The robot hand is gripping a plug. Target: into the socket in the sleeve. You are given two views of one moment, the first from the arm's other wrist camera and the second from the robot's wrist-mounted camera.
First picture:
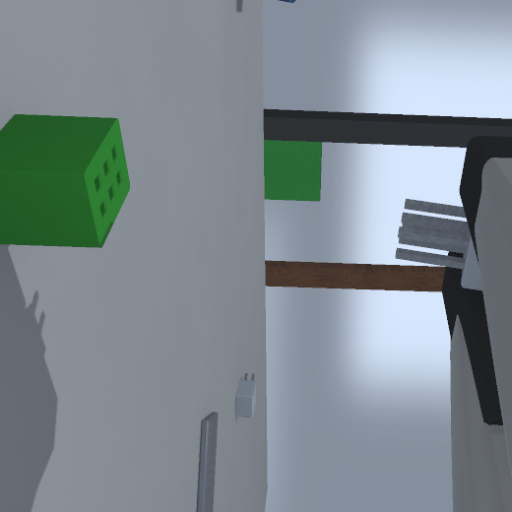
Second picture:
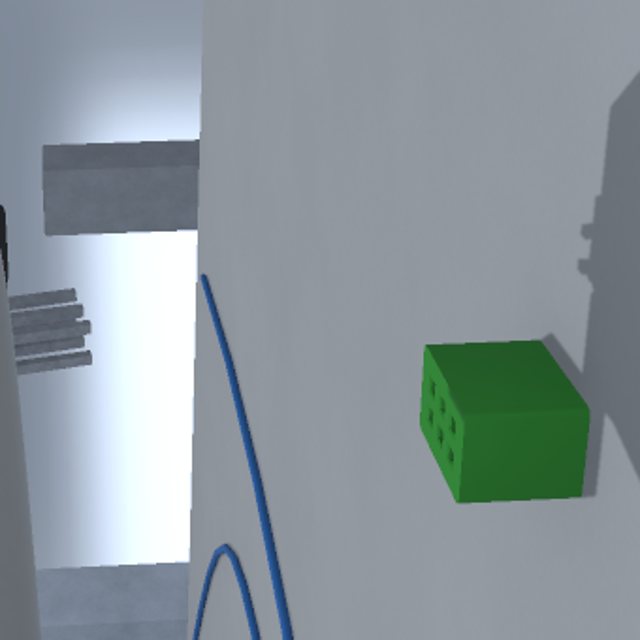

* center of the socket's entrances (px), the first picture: [109, 181]
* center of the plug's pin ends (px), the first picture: [400, 227]
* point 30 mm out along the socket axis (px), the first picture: [358, 190]
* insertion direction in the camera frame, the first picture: [-1.00, -0.03, -0.02]
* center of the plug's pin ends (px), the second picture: [83, 325]
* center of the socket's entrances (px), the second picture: [440, 421]
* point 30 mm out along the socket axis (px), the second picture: [150, 434]
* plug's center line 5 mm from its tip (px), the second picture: [35, 331]
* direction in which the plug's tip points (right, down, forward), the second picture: [0.97, -0.09, 0.23]
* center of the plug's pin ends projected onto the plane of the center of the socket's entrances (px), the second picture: [429, 311]
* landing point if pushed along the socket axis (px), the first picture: [133, 218]
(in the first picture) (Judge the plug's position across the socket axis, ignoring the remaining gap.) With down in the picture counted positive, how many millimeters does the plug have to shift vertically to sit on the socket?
-4.6 mm
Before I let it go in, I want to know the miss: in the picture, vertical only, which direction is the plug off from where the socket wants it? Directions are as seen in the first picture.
Down
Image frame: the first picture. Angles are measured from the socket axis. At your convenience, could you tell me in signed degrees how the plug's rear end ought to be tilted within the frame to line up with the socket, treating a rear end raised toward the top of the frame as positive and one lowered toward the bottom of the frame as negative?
+6°
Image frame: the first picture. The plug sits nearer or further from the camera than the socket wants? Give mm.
Further, 10.1 mm.
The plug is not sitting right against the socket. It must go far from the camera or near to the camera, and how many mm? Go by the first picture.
Near to the camera, by 10.1 mm.
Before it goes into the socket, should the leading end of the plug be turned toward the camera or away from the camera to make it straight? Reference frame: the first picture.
toward
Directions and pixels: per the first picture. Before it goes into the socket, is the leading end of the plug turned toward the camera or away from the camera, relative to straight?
away
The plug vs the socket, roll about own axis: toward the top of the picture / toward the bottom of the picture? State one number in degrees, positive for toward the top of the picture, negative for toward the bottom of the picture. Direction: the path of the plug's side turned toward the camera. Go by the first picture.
0
